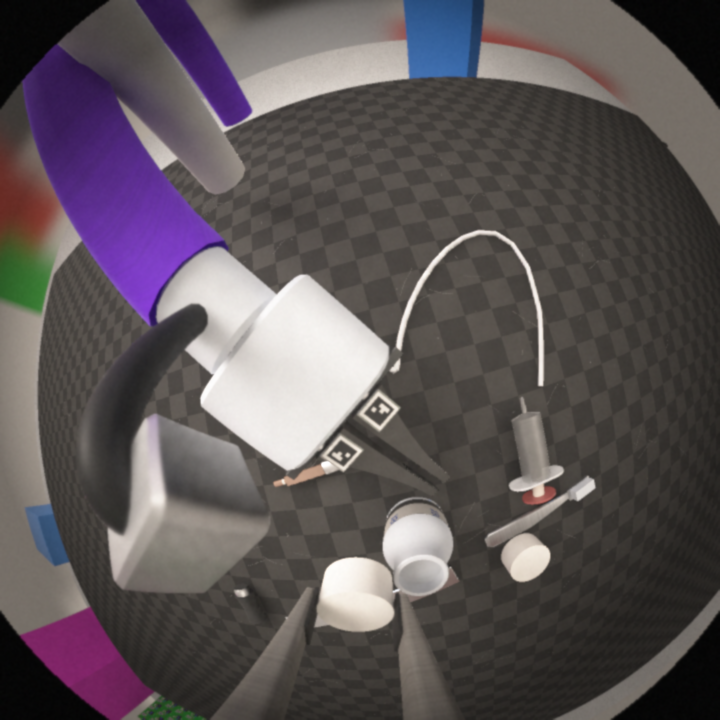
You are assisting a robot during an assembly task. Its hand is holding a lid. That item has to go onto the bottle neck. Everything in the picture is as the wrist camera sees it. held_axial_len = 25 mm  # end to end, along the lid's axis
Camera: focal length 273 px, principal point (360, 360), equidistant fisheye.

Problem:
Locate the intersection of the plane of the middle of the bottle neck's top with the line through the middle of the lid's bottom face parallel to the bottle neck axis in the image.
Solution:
(359, 575)
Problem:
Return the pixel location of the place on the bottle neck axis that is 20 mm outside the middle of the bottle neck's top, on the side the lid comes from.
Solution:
(423, 599)
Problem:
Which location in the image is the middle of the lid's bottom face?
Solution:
(358, 579)
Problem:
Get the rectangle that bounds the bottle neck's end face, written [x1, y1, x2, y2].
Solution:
[394, 556, 447, 595]
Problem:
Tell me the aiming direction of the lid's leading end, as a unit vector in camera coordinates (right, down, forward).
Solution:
[0.05, -0.02, 1.00]
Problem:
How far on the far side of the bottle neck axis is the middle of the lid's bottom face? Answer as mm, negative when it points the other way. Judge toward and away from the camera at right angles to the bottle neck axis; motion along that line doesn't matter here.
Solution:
+1.1
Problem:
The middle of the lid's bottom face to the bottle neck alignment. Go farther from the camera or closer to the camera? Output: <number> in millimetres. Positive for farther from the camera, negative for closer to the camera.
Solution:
-1.1
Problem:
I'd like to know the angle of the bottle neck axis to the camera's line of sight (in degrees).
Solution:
36.2 degrees
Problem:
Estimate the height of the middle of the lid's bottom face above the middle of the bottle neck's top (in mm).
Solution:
4.0 mm
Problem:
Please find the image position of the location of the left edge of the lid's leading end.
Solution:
(324, 577)
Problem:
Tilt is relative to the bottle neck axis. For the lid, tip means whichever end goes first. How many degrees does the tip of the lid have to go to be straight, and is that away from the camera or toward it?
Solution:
10.5°, away from the camera
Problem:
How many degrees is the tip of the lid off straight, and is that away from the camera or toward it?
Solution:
10.5°, toward the camera
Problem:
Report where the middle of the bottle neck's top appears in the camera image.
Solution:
(421, 577)
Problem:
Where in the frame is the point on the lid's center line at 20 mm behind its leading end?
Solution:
(355, 606)
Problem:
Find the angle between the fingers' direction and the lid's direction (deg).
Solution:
3.7 degrees
